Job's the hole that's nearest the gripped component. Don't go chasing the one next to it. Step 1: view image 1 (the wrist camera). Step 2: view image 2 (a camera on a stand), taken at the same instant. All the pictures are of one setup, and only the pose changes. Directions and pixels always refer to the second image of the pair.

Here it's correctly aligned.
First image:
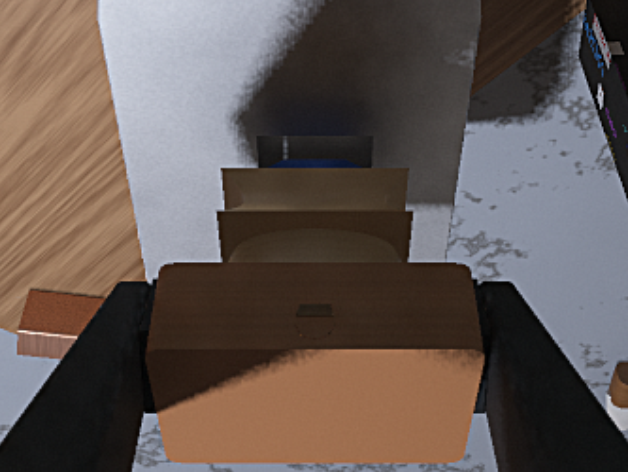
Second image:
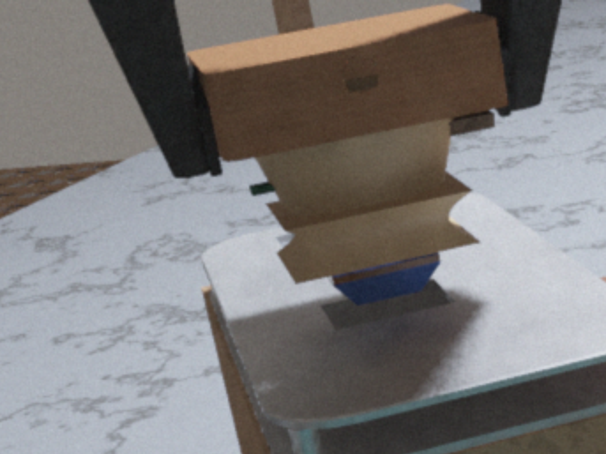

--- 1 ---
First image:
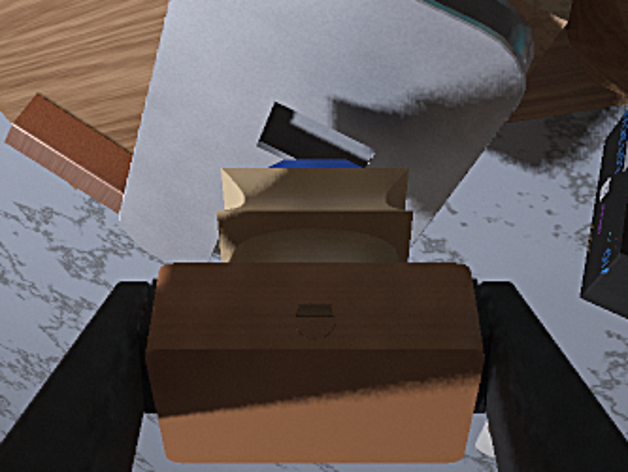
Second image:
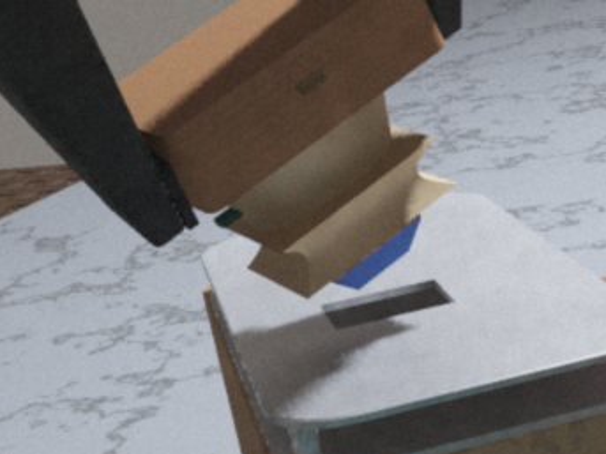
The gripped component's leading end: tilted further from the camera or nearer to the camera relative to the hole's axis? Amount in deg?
further, 12 degrees
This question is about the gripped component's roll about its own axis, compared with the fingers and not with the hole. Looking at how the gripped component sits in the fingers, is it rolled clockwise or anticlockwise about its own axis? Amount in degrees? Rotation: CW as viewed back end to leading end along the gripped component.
0 degrees
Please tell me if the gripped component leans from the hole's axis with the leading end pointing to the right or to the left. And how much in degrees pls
right, 17 degrees
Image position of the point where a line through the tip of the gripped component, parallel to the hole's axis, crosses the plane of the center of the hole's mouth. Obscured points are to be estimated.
(381, 313)

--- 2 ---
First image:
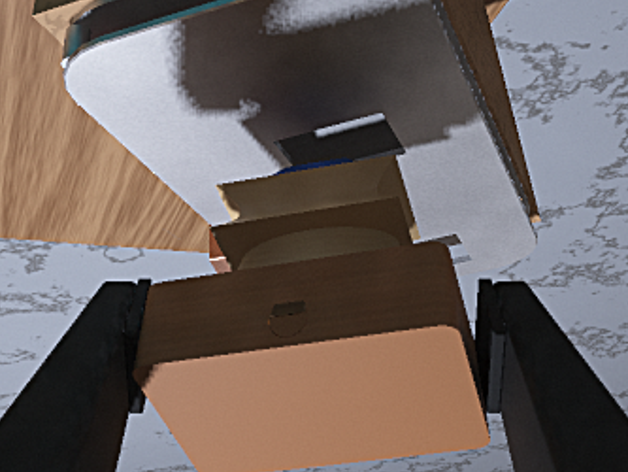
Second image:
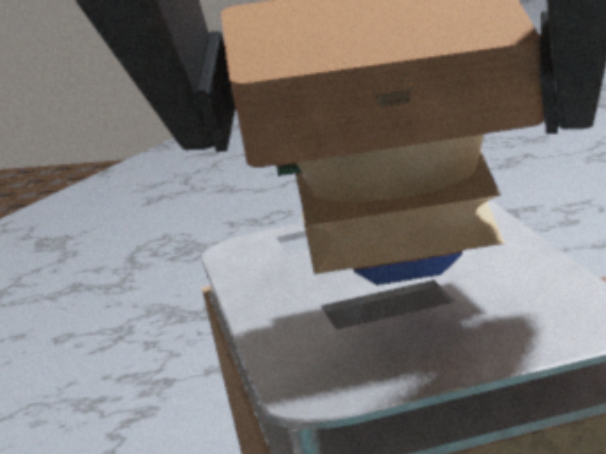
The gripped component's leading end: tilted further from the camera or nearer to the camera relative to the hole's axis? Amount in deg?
further, 14 degrees
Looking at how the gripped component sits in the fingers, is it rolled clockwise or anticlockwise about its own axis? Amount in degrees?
anticlockwise, 15 degrees
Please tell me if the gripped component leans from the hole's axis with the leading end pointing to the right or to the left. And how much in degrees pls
left, 3 degrees
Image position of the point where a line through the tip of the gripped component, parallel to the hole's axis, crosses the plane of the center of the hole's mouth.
(411, 300)

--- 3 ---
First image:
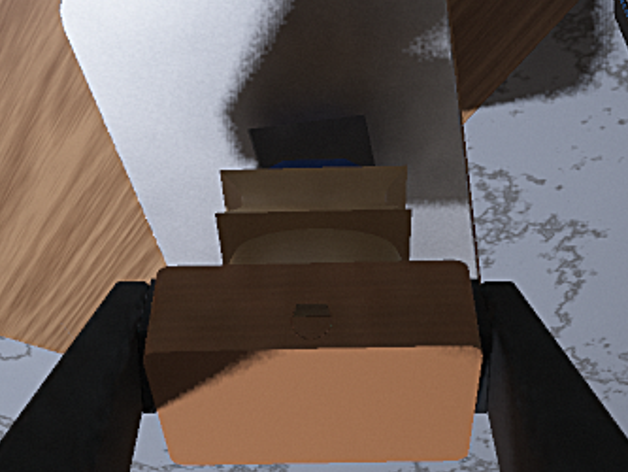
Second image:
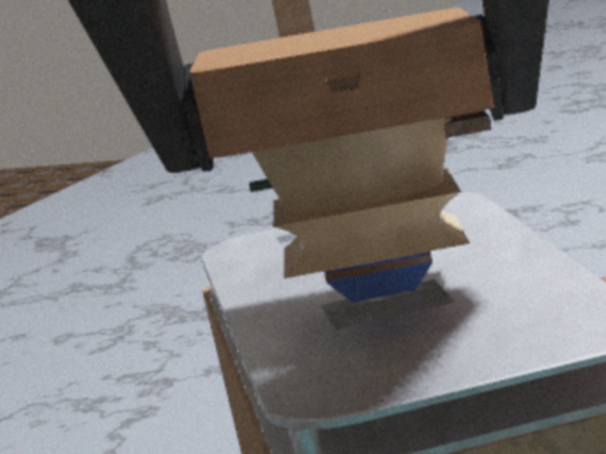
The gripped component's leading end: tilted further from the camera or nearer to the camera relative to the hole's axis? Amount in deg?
nearer, 1 degree
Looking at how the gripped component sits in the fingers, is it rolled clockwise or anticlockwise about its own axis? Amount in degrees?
anticlockwise, 2 degrees
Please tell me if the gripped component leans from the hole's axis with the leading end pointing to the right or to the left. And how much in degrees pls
0 degrees
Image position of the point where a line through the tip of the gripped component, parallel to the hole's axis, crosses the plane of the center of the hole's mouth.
(383, 296)
